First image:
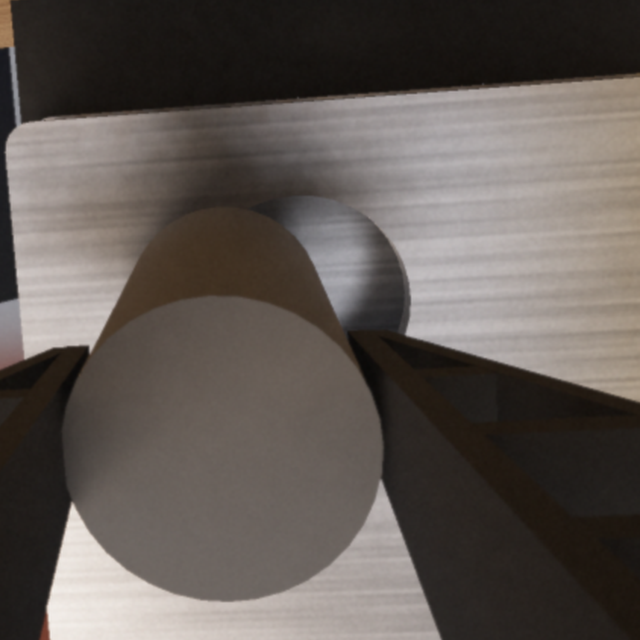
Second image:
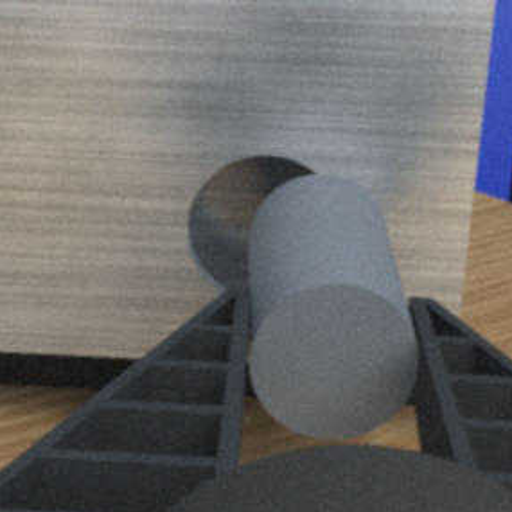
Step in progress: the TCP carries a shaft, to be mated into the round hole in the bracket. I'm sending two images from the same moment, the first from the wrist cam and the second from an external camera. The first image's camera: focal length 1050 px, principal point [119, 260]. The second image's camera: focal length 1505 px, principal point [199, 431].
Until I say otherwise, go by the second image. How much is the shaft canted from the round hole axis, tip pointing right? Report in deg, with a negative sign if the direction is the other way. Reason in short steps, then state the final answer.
Tip at [318, 241]
50 mm back along its center line: [329, 327]
If it were straight, that would be at [321, 327]
The difference has a component of 7.5 px right
At about 5.4 px/mm, that's 7.5 / 5.4 = 1.4 mm
Its rear end leans asin(1.4 / 50) = 2° that way, so its tip points left
So: -2
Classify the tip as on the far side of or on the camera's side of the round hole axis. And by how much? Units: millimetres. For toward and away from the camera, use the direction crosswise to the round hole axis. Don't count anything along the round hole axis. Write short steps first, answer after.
The second image: tip at [318, 241], round hole at [265, 232]
The first image: tip at [224, 302], round hole at [299, 304]
Let g be the gap along the axis, d the offset away from the second image's camera, and s the offset to the right in the second image
s ≈ 11.5 mm
In the second image it looks 1.3 mm out along the axis: 0.31 g + 0.95 d - 0.05 s = 1.3
In the first image it looks -4.9 mm out along the axis: 0.23 g - 0.93 d - 0.29 s = -4.9
Solving: g = 0.5 mm, d = 1.8 mm
So: 1.8 mm to the far side
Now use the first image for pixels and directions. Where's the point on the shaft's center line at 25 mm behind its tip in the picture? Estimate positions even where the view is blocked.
[223, 341]
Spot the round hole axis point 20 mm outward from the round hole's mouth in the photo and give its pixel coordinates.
[312, 335]
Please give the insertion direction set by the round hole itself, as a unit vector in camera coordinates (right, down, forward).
[0.08, -0.17, 0.98]
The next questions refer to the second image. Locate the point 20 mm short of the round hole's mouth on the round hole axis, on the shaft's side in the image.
[263, 263]
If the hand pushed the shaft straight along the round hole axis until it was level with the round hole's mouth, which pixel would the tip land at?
[318, 240]
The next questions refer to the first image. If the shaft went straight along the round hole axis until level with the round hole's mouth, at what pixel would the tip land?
[224, 301]
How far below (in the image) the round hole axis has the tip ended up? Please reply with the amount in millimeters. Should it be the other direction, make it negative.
-0.4
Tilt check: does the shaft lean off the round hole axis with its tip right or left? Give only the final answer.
right
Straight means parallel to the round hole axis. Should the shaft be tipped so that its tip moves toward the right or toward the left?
Its tip should move toward the left.
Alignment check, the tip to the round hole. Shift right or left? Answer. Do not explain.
right
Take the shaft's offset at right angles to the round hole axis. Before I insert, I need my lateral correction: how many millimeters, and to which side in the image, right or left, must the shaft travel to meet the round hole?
11.6 mm, right
